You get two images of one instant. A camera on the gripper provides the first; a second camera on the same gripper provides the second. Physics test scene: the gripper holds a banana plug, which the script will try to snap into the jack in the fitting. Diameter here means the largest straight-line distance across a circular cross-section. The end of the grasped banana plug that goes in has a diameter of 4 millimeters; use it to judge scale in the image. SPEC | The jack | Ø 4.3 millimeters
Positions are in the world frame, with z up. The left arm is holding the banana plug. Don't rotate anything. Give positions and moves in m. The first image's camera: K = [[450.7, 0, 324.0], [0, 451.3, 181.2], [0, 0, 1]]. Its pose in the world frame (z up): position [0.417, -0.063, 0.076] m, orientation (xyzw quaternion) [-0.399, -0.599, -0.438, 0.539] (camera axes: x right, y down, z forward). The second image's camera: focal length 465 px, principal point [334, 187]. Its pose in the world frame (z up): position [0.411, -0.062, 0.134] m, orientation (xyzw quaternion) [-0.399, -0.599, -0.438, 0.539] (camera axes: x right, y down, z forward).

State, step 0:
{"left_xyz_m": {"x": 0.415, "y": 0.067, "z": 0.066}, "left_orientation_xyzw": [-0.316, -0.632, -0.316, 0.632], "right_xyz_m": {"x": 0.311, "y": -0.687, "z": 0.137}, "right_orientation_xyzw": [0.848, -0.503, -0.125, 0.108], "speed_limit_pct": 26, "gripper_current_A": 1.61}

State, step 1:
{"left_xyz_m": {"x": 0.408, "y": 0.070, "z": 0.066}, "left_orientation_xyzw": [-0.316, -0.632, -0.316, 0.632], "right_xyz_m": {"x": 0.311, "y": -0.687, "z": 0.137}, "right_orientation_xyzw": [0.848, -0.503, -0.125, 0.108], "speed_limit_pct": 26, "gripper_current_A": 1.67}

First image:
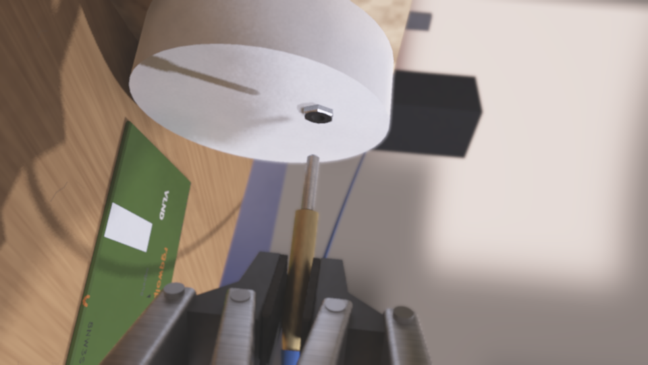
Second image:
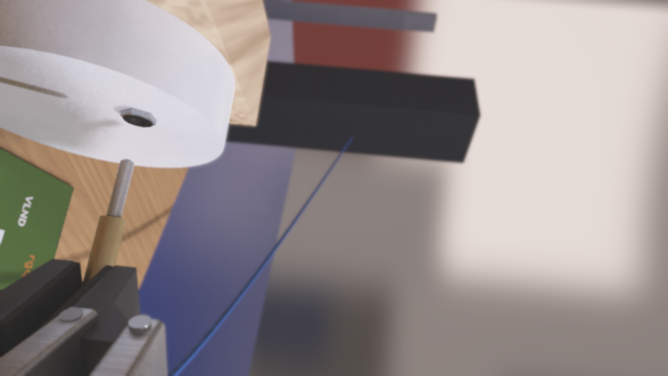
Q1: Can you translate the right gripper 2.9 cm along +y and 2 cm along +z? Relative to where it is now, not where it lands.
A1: {"x": 0.000, "y": 0.029, "z": 0.020}
